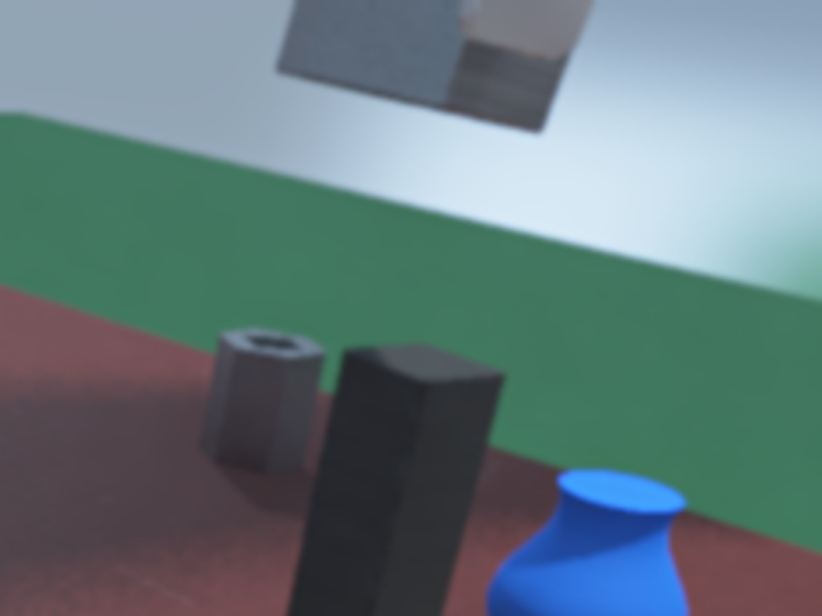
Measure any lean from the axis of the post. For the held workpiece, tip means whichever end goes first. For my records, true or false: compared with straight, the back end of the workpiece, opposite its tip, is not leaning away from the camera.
False
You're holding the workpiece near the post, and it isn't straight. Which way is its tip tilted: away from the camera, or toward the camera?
toward
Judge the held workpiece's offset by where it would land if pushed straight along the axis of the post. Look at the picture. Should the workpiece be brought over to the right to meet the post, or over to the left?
right
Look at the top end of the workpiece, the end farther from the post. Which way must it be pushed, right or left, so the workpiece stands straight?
Left
